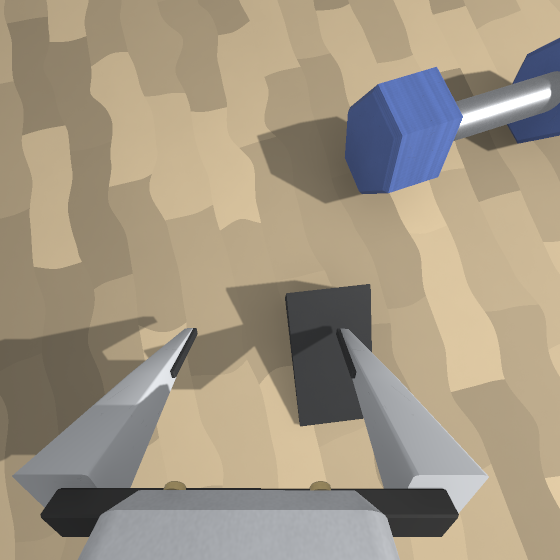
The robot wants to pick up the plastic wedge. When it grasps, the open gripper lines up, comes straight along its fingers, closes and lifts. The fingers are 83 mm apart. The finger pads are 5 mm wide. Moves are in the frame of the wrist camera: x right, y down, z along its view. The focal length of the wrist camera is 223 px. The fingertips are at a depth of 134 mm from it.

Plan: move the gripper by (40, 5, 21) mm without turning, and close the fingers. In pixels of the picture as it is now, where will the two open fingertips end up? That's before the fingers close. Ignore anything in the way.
(265, 330) and (385, 331)

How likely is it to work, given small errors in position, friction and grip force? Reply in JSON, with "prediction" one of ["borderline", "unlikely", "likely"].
{"prediction": "likely"}
